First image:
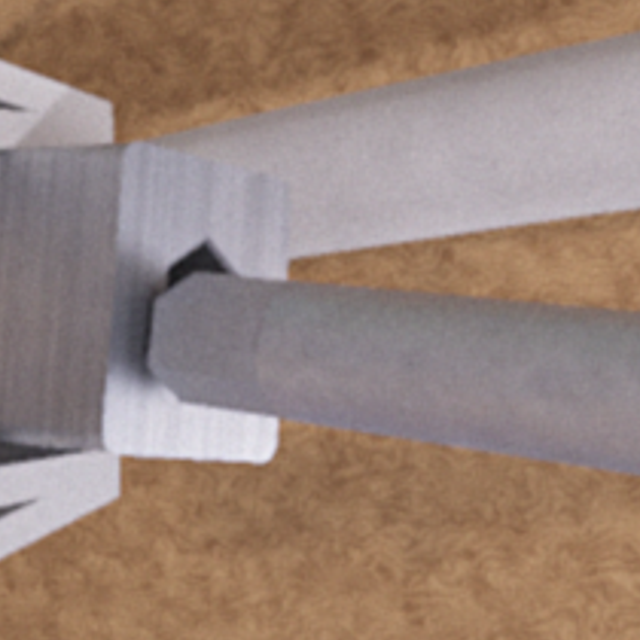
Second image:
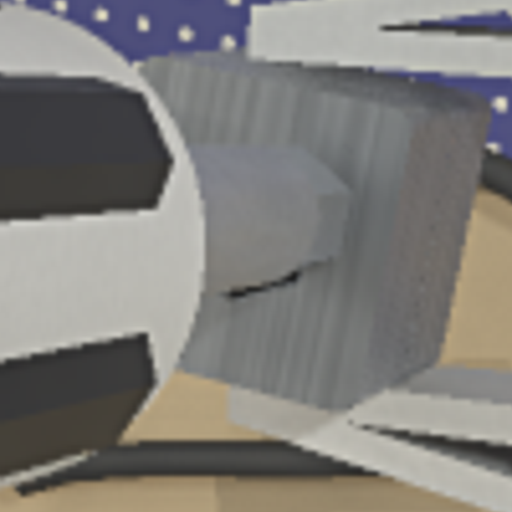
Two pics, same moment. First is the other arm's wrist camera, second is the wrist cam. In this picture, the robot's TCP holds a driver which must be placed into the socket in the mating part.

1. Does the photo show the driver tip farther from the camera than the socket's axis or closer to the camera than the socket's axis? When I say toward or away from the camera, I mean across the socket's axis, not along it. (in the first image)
Closer
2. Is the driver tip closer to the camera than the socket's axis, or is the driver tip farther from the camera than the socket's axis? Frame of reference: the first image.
Closer
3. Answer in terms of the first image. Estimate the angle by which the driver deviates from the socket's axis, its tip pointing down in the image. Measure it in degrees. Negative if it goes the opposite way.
-3.4
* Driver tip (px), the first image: [181, 336]
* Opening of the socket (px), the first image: [203, 308]
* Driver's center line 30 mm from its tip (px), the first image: [578, 385]
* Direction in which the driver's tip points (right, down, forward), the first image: [-0.71, -0.05, 0.70]
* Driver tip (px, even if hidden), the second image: [292, 211]
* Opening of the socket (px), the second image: [245, 232]
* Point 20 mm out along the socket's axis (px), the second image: [150, 260]
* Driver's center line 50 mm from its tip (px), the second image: [34, 236]
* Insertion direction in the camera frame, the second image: [0.44, -0.07, 0.89]
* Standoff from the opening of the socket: 0.7 mm
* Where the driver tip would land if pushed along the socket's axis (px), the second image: [294, 210]
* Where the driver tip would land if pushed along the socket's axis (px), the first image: [174, 336]
